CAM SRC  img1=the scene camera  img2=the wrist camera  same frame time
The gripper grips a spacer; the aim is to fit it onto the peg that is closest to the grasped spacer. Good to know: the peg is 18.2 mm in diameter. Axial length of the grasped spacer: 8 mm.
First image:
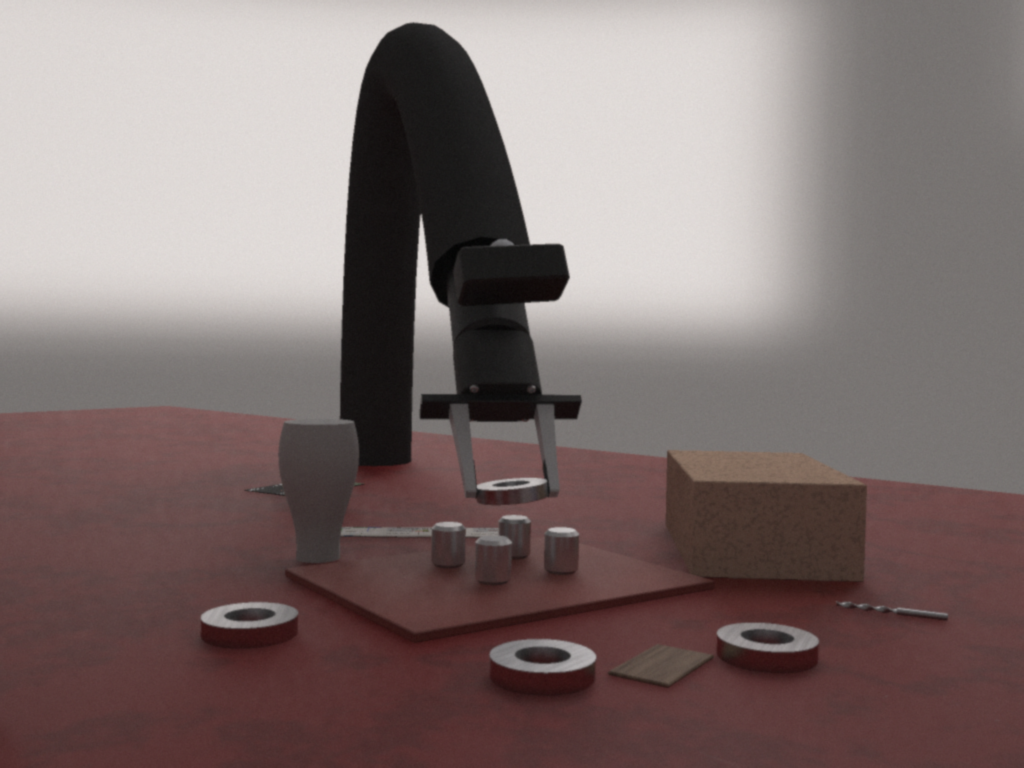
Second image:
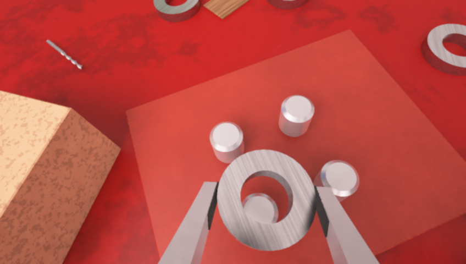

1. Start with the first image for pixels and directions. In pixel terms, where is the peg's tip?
(514, 517)
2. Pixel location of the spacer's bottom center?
(512, 498)
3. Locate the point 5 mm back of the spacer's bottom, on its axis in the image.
(511, 489)
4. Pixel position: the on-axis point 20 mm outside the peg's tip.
(515, 481)
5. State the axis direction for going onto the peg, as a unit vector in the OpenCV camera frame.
[-0.02, 1.00, 0.05]
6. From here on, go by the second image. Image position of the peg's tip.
(258, 211)
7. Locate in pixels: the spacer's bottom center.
(264, 199)
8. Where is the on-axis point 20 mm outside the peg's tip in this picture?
(259, 203)
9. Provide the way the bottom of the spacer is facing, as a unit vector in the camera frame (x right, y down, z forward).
[-0.02, 0.42, 0.91]
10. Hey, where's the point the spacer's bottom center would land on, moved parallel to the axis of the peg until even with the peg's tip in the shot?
(263, 204)
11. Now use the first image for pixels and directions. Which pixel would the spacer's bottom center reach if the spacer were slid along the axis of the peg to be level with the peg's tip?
(512, 518)
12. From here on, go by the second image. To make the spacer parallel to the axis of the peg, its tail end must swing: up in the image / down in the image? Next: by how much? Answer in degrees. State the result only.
up, 1°
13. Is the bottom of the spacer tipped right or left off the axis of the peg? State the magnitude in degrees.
left, 6°
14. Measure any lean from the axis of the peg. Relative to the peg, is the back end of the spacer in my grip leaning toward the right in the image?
Yes
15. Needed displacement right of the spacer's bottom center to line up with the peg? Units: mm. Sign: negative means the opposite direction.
-2.2
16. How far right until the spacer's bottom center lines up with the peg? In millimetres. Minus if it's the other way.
-2.2
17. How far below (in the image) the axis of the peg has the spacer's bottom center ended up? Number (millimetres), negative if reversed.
-3.1
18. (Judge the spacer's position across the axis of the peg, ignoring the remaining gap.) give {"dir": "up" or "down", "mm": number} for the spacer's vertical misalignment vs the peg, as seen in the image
{"dir": "up", "mm": 3.1}
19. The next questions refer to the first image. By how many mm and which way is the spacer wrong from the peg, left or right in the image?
1.4 mm left
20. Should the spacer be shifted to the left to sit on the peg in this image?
No
